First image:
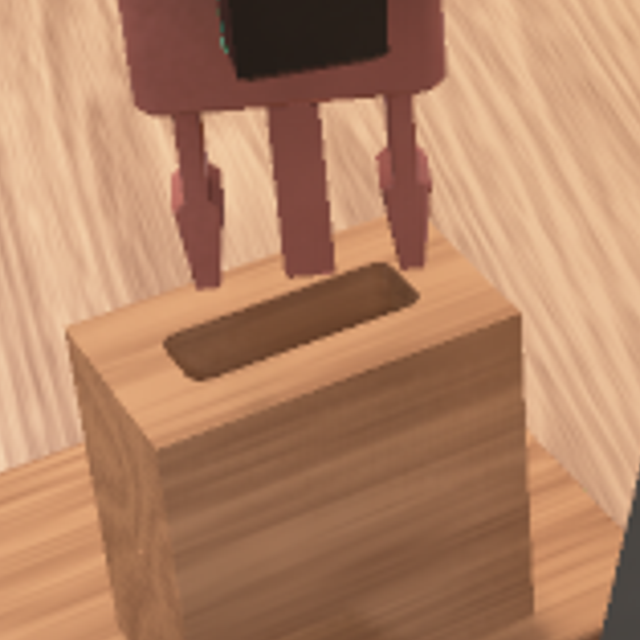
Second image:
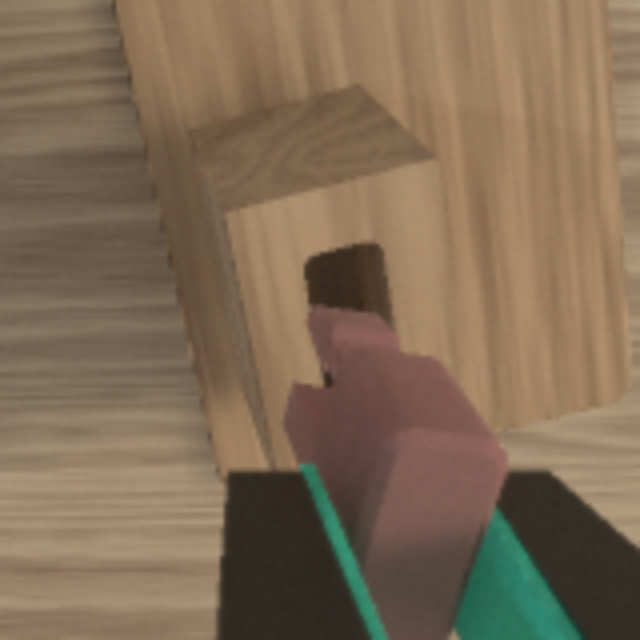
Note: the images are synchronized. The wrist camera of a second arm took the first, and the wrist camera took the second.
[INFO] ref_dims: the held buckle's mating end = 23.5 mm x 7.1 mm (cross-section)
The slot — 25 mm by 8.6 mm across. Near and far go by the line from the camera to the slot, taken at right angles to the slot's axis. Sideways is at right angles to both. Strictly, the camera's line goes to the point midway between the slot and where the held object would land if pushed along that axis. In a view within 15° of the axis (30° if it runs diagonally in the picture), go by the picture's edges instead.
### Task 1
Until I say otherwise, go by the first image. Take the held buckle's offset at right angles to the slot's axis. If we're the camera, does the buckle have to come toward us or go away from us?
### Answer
away from us
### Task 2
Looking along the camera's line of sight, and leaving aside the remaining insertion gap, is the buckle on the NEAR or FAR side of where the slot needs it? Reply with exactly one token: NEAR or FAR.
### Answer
NEAR
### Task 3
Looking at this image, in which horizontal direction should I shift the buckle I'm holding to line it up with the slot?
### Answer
To the left.
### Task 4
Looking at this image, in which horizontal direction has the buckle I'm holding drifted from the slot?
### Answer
To the right.
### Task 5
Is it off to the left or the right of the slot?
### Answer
right
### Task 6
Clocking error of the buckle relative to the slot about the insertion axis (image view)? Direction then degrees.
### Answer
CW 23 deg
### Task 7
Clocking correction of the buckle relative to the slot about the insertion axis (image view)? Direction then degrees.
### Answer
CCW 23 deg
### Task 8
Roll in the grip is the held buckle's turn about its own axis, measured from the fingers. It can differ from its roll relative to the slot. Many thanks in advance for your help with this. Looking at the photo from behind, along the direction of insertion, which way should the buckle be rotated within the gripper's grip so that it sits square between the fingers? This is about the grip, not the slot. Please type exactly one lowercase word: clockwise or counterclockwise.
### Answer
counterclockwise
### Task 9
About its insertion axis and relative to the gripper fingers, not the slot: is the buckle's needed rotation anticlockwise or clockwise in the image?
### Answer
anticlockwise
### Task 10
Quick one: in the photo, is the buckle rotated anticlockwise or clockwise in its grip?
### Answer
It's rotated clockwise in its grip.
